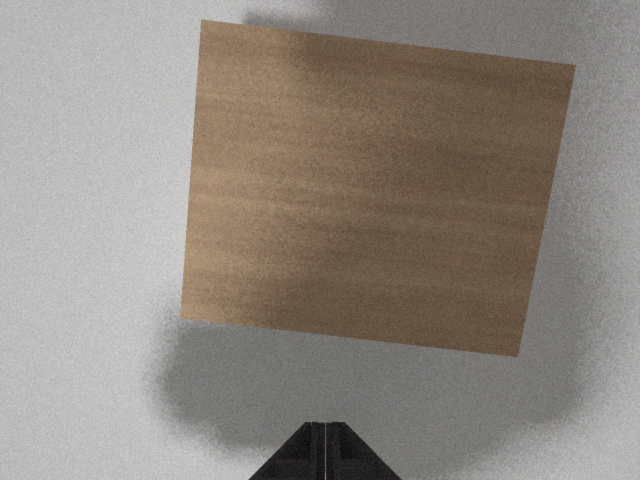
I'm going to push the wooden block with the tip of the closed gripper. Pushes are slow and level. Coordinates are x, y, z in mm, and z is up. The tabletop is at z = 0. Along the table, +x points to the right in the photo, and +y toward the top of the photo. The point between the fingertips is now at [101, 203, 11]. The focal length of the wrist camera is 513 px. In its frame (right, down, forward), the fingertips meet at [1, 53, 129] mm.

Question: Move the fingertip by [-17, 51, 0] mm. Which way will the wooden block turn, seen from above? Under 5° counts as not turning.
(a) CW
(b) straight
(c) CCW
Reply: a

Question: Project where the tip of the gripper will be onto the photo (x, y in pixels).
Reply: [254, 249]

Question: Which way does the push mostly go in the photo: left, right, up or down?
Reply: up

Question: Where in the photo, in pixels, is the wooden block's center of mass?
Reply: [361, 189]
